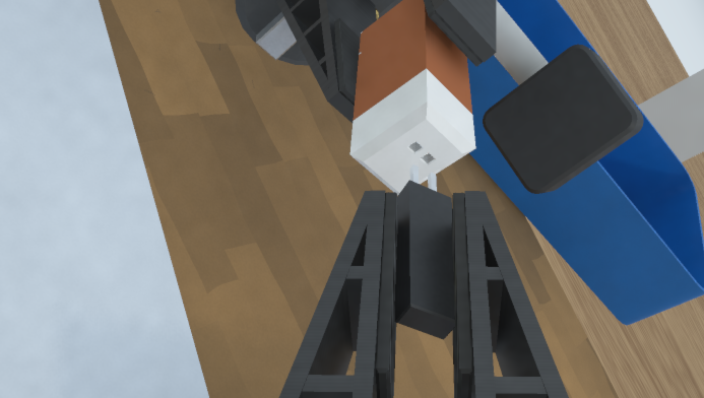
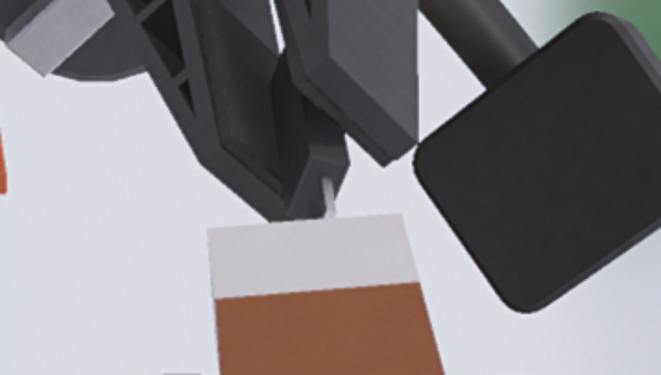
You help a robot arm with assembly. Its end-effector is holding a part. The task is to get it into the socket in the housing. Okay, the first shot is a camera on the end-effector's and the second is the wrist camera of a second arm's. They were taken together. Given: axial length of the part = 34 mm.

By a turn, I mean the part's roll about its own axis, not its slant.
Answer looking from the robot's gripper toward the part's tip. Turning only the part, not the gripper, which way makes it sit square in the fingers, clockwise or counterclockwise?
counterclockwise
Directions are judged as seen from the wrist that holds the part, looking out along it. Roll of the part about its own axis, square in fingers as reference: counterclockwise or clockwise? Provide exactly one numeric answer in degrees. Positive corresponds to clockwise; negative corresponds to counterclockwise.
30
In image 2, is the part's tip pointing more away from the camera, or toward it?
toward
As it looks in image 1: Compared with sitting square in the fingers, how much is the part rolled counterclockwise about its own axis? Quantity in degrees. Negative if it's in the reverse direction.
-30
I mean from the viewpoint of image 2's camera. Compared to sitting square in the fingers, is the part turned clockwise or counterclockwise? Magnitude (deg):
counterclockwise, 30°
